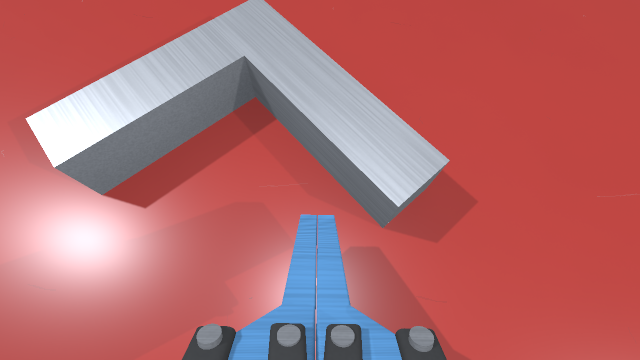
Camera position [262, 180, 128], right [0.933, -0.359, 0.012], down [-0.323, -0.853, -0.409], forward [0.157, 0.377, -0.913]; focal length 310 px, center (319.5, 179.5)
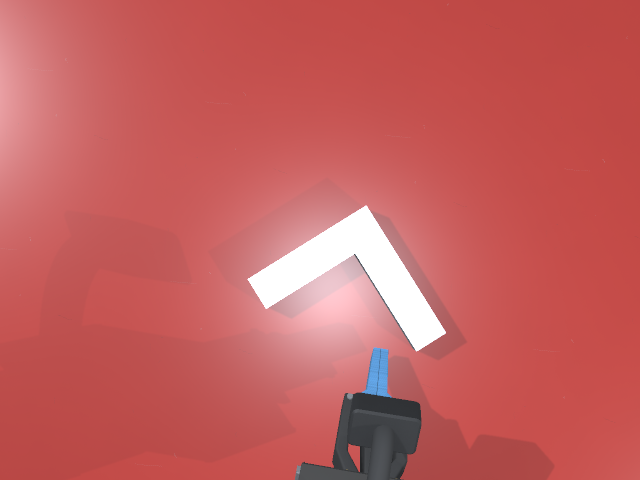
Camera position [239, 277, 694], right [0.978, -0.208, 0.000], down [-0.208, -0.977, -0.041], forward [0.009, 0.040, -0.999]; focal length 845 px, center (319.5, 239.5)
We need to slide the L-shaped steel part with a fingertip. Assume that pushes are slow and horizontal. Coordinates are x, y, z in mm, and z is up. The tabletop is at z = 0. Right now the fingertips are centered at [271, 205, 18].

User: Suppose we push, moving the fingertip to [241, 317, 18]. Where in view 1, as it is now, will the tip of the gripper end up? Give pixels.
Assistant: [175, 42]

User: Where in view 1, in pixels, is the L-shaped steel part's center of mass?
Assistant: [251, 104]

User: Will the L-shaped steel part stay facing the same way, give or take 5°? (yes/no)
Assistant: no
